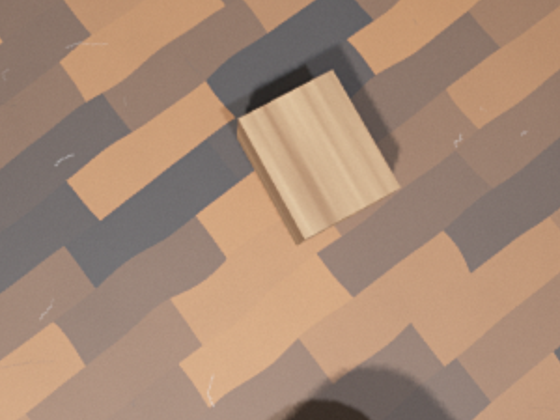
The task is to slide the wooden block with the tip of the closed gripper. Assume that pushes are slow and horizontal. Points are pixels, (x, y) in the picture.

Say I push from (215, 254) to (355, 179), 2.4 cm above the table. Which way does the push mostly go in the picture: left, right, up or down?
right

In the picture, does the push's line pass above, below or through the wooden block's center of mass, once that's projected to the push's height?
Below it

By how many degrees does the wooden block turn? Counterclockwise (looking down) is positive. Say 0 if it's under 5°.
53
